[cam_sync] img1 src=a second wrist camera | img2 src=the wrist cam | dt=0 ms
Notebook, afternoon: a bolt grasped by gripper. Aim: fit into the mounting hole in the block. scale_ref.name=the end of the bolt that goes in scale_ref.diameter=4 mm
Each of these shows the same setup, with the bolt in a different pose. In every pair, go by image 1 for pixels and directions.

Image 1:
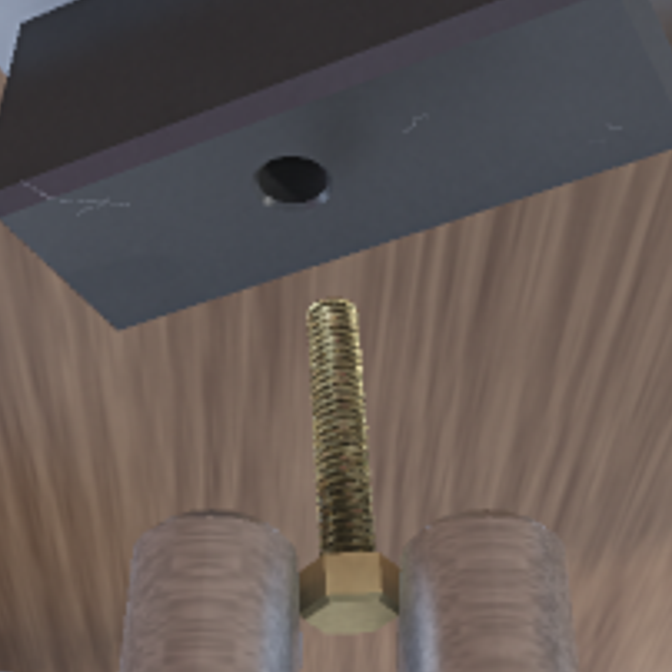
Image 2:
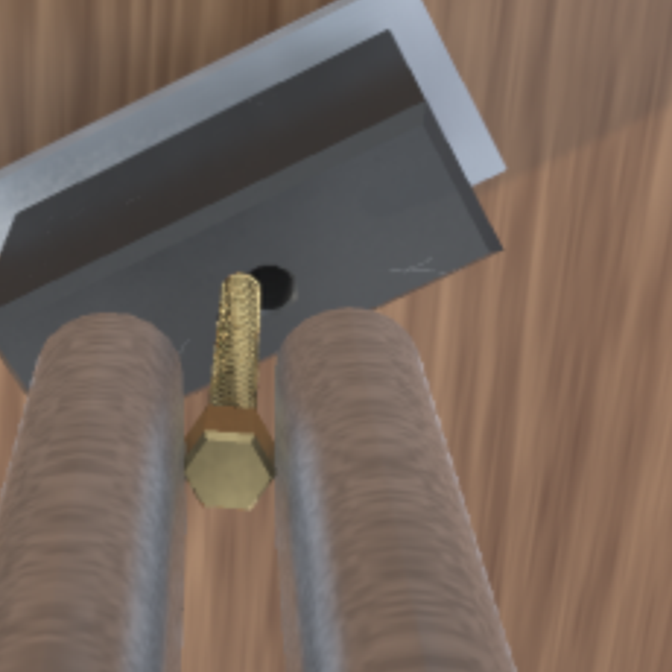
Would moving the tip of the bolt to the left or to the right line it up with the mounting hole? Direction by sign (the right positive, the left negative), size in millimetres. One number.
-3.3
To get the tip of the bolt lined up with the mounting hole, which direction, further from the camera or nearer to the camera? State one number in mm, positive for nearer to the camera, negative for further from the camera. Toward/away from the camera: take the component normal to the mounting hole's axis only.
5.6
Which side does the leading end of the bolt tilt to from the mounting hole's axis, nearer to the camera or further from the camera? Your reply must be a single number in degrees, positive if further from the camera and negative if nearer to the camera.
-4
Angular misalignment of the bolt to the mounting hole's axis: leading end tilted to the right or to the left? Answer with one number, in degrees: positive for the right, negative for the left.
-4

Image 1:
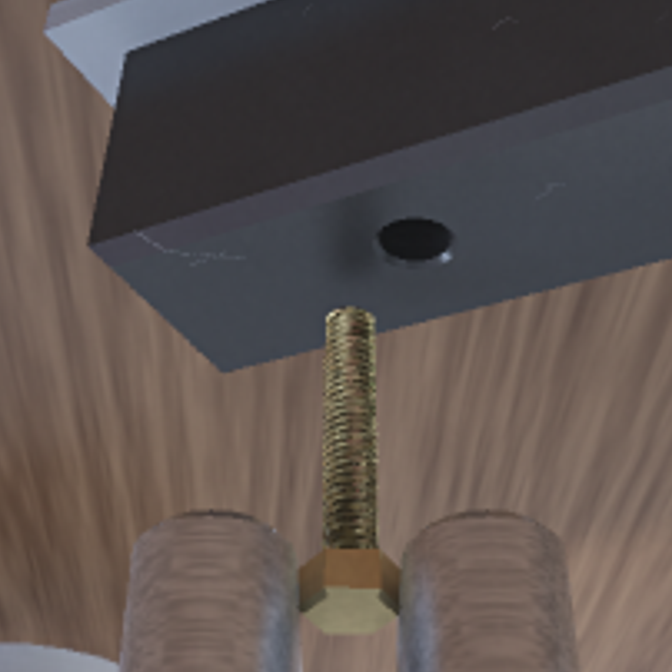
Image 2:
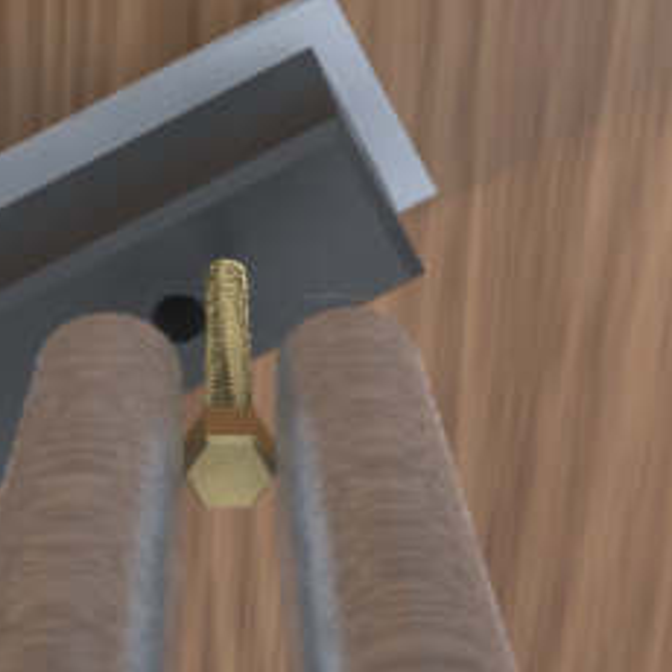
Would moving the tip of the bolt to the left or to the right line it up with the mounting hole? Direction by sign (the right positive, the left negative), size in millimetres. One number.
4.9
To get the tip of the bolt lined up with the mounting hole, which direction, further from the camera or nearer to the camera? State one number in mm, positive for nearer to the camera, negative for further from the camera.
6.6
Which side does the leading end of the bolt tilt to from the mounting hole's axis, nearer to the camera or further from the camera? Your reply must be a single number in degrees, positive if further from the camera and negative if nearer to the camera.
3
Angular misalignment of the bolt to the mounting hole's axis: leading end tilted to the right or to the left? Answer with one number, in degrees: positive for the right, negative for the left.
-2

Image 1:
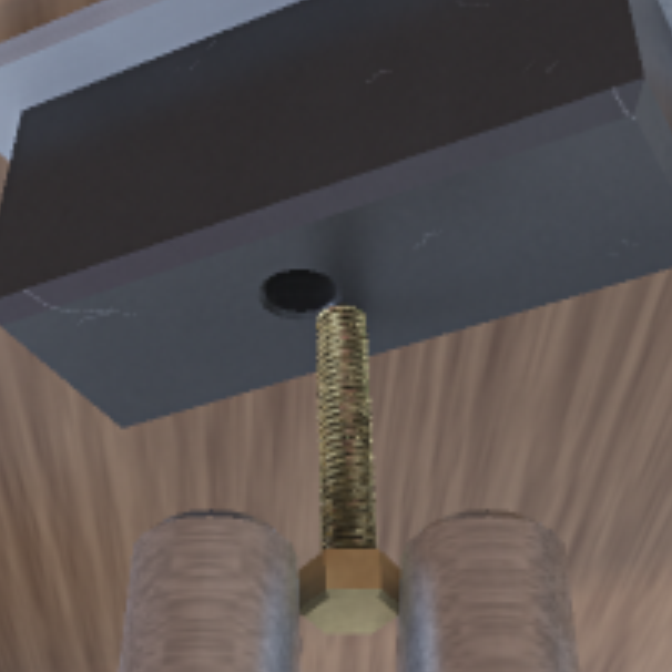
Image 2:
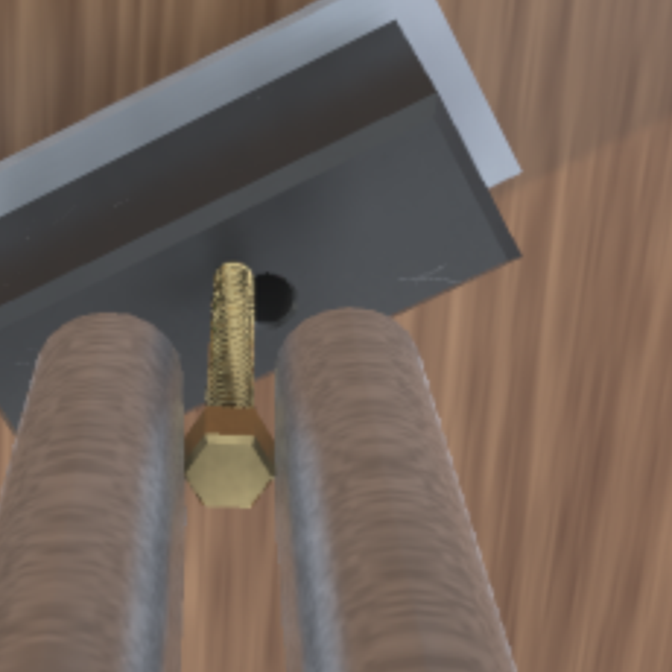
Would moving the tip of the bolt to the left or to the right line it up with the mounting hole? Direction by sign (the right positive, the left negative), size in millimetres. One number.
-3.3
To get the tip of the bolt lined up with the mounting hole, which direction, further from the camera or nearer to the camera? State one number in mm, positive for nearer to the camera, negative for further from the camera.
2.6
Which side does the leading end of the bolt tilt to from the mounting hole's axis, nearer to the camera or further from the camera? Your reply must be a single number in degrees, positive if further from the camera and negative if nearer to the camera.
0
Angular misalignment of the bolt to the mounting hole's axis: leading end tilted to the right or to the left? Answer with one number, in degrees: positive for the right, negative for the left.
-2

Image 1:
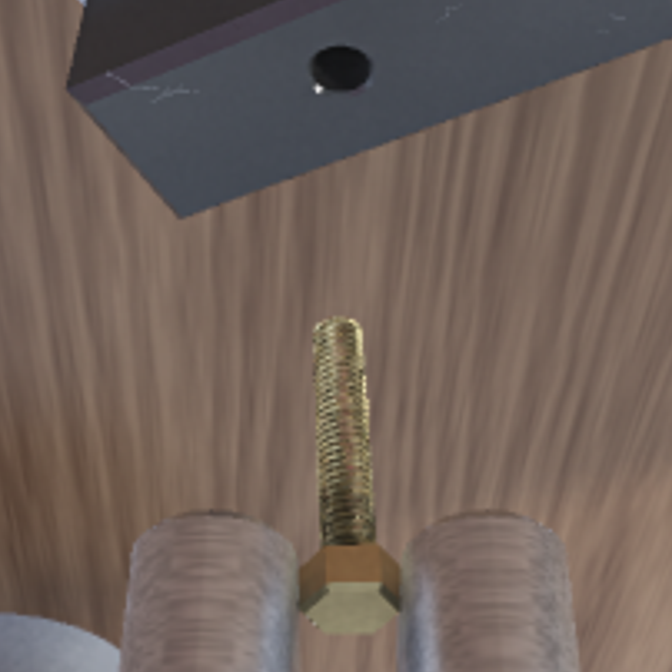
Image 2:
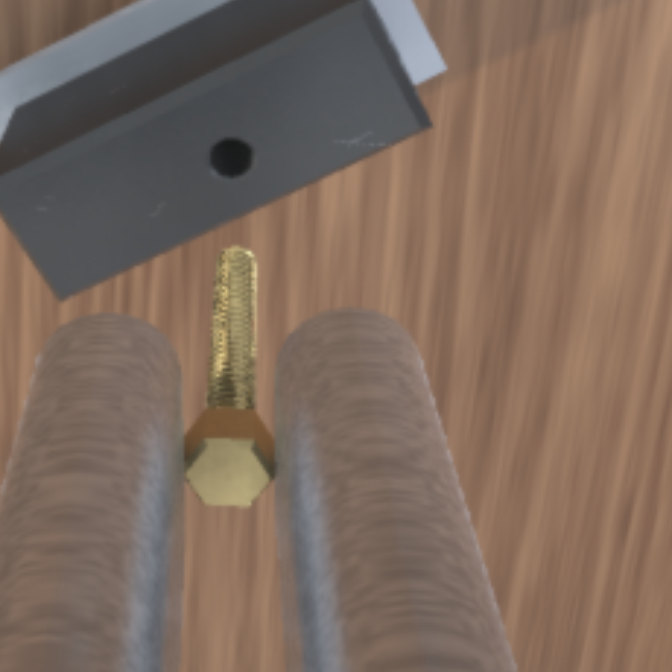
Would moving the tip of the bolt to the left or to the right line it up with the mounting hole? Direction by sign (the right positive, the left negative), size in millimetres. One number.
0.1
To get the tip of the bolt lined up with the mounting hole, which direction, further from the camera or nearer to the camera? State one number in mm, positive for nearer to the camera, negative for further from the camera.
4.2
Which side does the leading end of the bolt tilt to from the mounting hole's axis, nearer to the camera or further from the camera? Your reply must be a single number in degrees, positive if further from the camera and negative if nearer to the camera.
2
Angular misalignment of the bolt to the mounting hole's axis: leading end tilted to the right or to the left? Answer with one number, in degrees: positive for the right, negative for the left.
-3

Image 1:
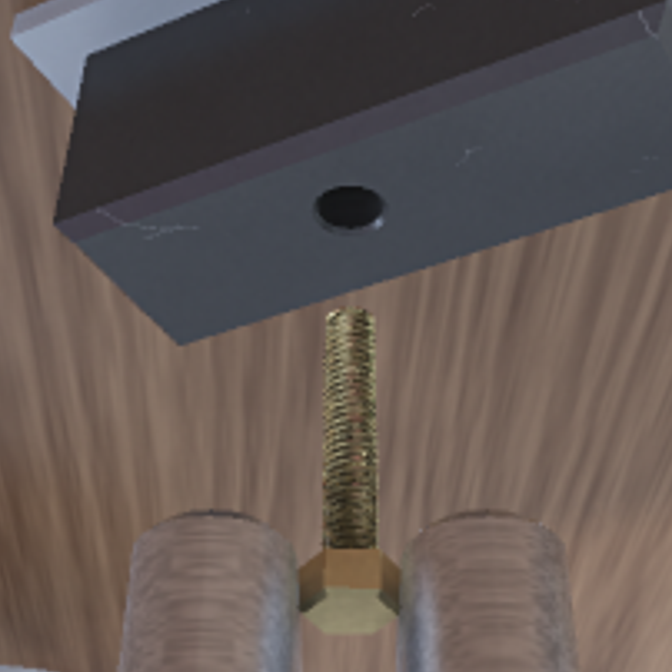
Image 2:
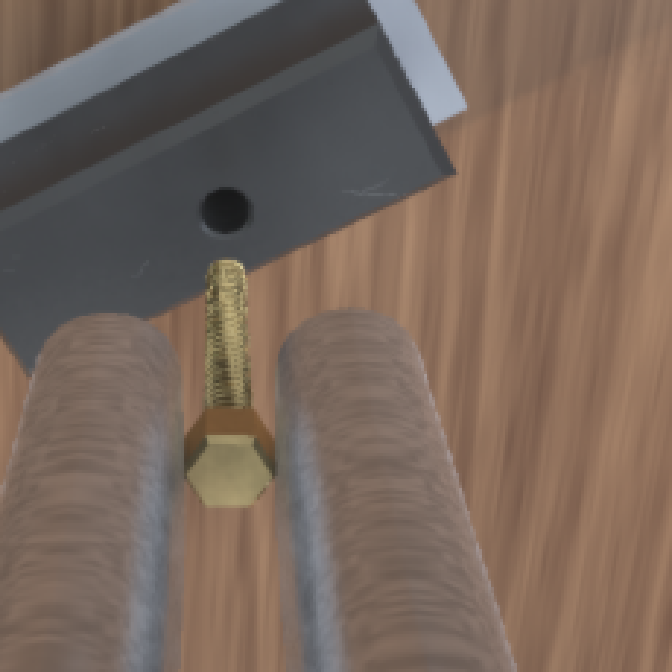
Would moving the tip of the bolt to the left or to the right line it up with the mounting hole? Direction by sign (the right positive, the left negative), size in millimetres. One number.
0.0
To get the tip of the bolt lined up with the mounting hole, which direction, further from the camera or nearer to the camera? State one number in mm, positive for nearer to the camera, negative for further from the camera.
0.0
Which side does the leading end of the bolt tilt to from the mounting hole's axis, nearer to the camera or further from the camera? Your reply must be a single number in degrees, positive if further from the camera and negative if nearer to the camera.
0
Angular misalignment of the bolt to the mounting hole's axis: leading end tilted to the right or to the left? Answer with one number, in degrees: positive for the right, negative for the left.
0

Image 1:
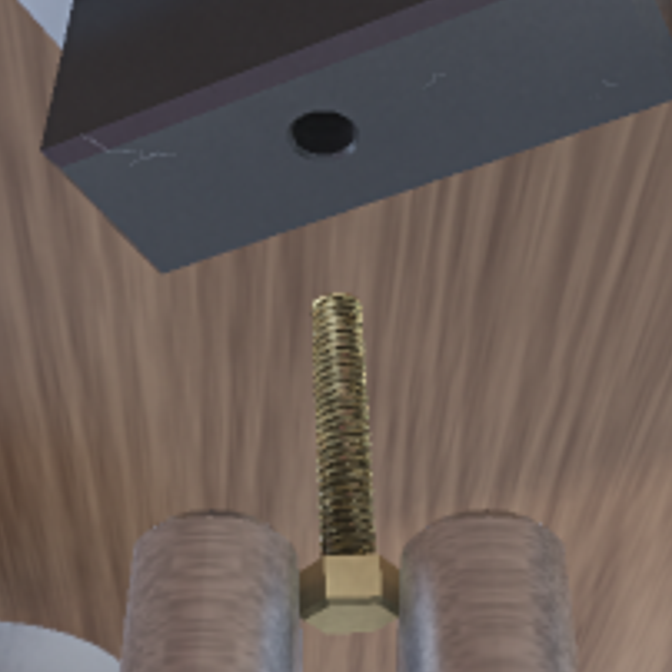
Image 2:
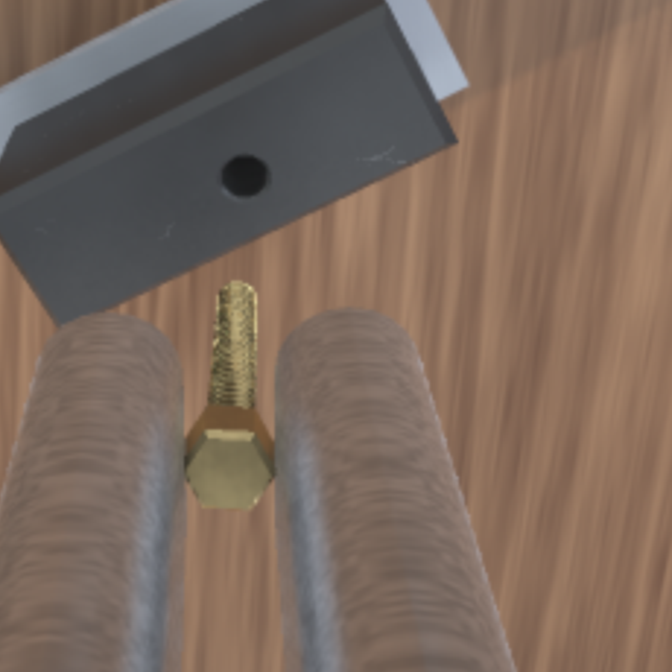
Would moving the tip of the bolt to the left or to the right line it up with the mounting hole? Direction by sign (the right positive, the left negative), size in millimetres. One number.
-1.3
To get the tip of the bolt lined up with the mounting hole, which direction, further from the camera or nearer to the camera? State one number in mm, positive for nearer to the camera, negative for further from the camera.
-1.9
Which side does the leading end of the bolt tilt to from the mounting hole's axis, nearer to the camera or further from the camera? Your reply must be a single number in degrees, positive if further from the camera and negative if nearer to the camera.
-7
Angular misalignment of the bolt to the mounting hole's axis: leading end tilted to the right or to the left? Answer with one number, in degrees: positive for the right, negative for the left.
-3
